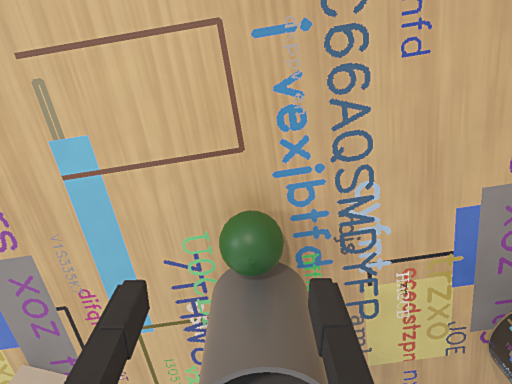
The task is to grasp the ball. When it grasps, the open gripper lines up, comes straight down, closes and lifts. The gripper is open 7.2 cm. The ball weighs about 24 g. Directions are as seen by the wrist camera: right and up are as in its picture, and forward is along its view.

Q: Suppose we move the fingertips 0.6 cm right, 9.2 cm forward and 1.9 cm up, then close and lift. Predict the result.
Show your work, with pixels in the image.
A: Open fingertips: (196, 230) and (298, 229)
Their height above the table: 0.4 cm
Way in: clear.
The fingers overlap it by 3.9 cm from their tips.
Width at the pads: 4.2 cm
Once gripped, the pads press on it head-on.
Weight: about 24 g
Center of mass: (251, 242), 0.0 cm horizontally from the middle of where it's gripped
The pads can hold that.
Answer: It's held firmly, and lifts cleanly.

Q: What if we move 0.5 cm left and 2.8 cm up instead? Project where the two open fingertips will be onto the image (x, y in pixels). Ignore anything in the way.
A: (136, 233) and (296, 231)

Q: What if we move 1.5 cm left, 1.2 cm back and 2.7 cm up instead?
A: (103, 238) and (276, 237)
